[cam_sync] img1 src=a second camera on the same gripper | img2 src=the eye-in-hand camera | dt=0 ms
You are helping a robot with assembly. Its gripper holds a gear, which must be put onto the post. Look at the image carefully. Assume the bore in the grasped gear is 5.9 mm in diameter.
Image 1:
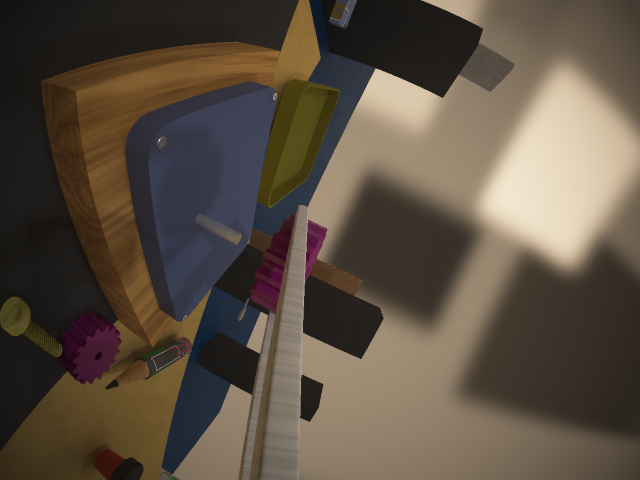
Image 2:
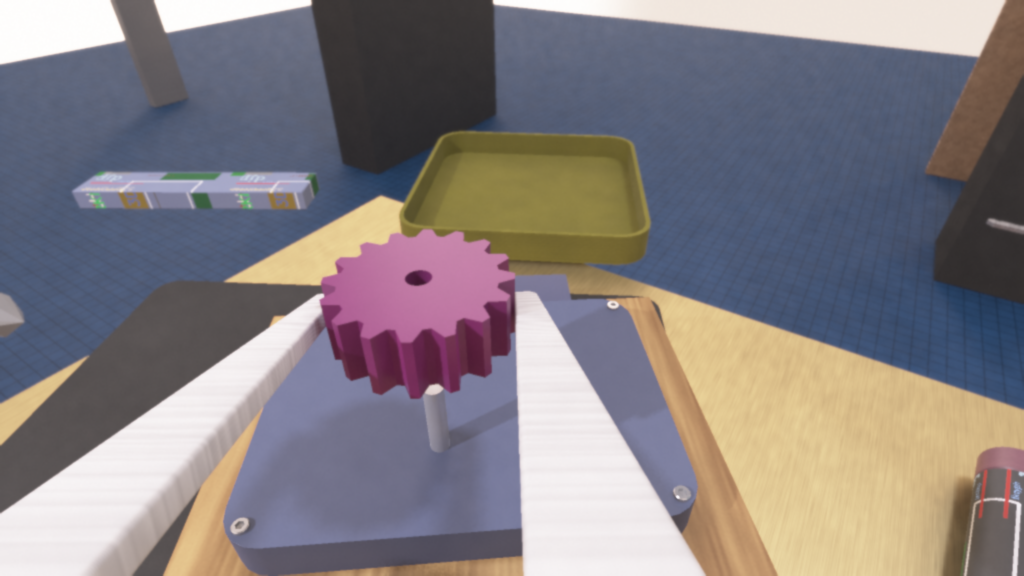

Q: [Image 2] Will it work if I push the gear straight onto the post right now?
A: Yes. It's lined up and straight, so slide it straight on.
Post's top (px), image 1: (238, 239)
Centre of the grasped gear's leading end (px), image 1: (274, 257)
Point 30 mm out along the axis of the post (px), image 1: (299, 269)
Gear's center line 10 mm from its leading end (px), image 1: (295, 268)
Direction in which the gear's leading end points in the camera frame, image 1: [-0.90, -0.43, 0.06]
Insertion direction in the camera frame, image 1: [-0.90, -0.43, 0.06]
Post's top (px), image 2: (432, 386)
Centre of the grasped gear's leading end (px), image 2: (425, 331)
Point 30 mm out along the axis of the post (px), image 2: (420, 289)
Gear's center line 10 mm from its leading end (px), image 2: (421, 296)
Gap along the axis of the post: 18.3 mm
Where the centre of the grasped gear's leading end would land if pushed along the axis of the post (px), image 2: (432, 387)
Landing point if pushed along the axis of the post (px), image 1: (238, 239)
